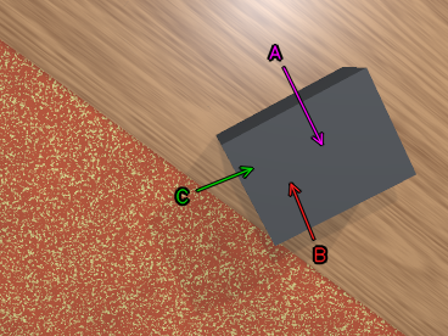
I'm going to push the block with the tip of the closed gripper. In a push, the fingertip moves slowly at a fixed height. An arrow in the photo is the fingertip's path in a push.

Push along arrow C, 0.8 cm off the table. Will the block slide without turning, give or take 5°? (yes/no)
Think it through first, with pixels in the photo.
The push goes from (197, 190) to (251, 168).
In the photo, it goes mostly right.
The center of mass is at (310, 153). Projected to the push's height, it's at (305, 150).
The push's line passes through the center of mass.
Pushing right, through the center of mass, slides it with almost no turn.
Answer: yes
